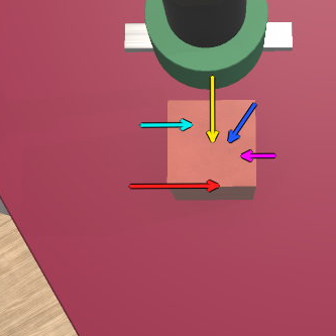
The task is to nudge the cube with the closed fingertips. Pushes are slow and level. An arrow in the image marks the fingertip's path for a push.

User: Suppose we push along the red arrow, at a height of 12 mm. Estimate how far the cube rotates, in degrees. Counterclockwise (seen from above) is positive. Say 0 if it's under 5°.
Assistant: 47
